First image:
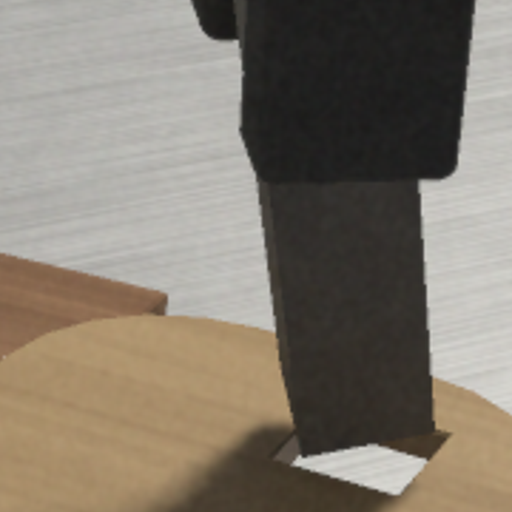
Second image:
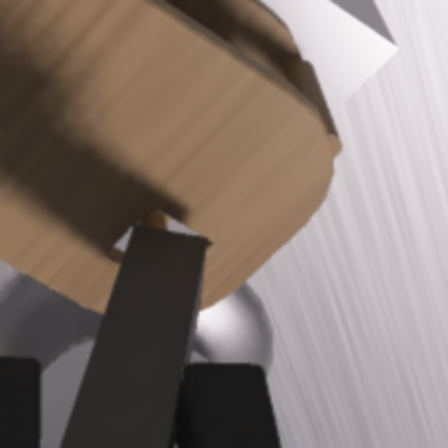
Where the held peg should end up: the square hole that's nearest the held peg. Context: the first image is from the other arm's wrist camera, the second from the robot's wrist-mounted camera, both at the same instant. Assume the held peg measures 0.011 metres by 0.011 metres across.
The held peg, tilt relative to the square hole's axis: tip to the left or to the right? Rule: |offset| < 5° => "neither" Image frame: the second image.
right

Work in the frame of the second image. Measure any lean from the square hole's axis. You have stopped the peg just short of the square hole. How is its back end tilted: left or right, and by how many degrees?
Left, 11°

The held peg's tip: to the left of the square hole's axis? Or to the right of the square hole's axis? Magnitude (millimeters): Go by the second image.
right, 1 mm

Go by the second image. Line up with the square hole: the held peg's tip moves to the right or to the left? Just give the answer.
left

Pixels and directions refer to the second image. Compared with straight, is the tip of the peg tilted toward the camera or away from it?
The tip is tilted 15° away from the camera.

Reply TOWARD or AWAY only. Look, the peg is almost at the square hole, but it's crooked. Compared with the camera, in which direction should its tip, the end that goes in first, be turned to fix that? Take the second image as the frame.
TOWARD

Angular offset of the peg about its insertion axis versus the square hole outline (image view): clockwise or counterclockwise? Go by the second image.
counterclockwise
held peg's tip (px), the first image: (356, 399)
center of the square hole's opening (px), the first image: (361, 445)
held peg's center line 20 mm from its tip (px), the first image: (338, 209)
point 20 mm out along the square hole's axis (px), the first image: (387, 222)
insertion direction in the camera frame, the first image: [-0.03, 0.79, 0.61]
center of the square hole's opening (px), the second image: (158, 249)
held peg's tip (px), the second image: (167, 264)
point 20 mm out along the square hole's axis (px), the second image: (170, 354)
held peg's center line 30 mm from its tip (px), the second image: (135, 392)
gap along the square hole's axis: 4 mm
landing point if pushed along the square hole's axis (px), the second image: (165, 246)
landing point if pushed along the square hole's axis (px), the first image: (351, 439)
